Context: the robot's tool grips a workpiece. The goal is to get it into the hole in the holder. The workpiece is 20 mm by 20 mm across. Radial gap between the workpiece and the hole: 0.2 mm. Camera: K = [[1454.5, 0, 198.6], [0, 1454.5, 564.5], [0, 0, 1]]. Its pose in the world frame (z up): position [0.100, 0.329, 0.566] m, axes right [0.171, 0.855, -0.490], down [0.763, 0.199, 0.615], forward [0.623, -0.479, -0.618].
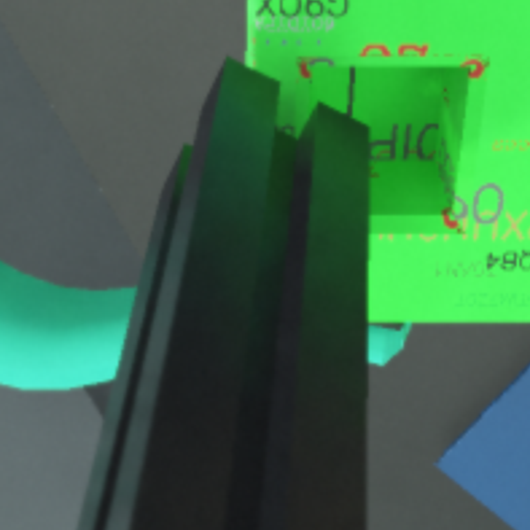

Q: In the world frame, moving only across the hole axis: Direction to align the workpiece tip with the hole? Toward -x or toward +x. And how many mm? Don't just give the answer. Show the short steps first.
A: Move to the right ≈ 15.6 mm, along [-0.05, 0.86, -0.50]
Move further from the camera ≈ 3.7 mm, along [1.00, 0.05, -0.03]
x: 15.6 × -0.05 + 3.7 × 1.0 = 2.9 mm
Final answer: +x, 2.9 mm
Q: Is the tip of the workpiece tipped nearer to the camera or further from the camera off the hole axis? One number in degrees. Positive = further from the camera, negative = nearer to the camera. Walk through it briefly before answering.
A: Tip at [263, 159]
50 mm back along its center line: [234, 371]
If it were straight, that would be at [284, 363]
The difference has a component of 0.2 px nearer to the camera
At about 8.46 px/mm, that's 0.2 / 8.46 = 0.0 mm
Its tail end leans asin(0.0 / 50) = 0° that way
Final answer: 0
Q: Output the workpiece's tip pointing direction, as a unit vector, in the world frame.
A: [-0.01, -0.41, -0.91]
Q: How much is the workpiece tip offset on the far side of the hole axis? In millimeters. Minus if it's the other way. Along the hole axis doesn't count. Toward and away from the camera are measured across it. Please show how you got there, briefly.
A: Tip at [263, 159], hole at [385, 149]
Gap along the axis ≈ 3.3 mm
Pushed straight in, it lands at [262, 148]
Its miss has a component of 27.0 px nearer to the camera
Scale that way ≈ 7.28 px/mm
Offset = 27.0 / 7.28 = 3.7 mm
Final answer: -3.7
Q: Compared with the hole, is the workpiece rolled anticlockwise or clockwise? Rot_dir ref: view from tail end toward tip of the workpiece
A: Clockwise
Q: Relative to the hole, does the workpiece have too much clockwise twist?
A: Yes.
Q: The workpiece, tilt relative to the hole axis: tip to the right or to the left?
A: Right
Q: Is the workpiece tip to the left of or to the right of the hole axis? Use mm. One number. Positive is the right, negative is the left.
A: -15.6
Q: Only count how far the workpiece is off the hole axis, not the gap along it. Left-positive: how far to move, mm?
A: -15.6 mm
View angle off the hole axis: 24 degrees
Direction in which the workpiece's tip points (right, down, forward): [0.09, -0.65, 0.76]
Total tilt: 6 degrees
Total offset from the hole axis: 16.0 mm
